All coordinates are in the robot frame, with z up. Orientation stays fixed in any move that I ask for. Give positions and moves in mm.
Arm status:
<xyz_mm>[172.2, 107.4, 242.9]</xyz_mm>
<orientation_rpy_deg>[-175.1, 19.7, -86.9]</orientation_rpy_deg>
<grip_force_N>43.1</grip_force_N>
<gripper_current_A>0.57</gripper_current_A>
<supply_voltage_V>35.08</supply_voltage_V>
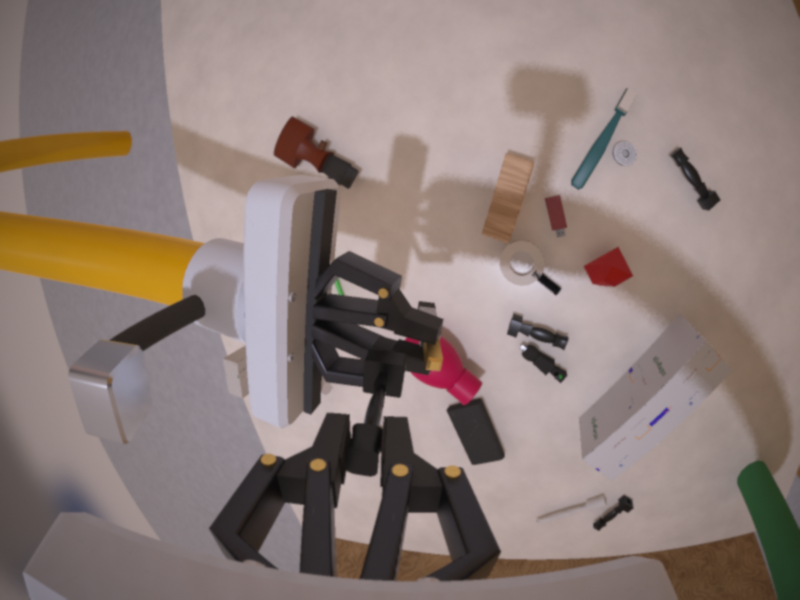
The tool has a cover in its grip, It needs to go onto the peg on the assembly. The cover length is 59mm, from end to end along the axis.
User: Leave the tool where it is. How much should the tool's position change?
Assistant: [0.0, 0.0, 0.0]
